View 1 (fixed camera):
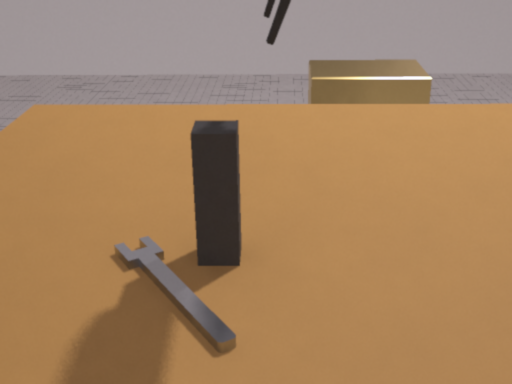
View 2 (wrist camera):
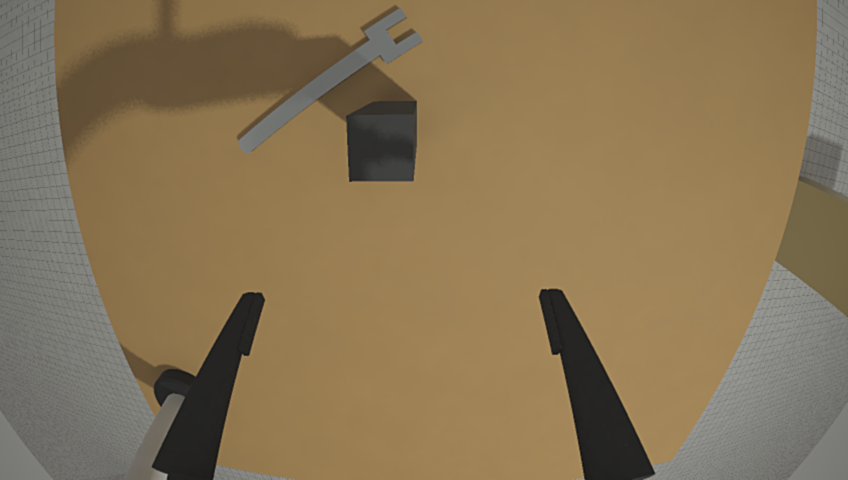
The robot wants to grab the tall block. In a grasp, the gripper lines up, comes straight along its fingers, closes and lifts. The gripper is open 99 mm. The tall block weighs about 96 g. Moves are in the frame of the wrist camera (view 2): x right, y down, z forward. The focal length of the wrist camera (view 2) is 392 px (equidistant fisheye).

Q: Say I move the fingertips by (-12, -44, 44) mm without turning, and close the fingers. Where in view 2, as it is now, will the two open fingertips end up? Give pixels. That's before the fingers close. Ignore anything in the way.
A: (278, 190) and (487, 184)

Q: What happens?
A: The fingers miss it, and close on air.
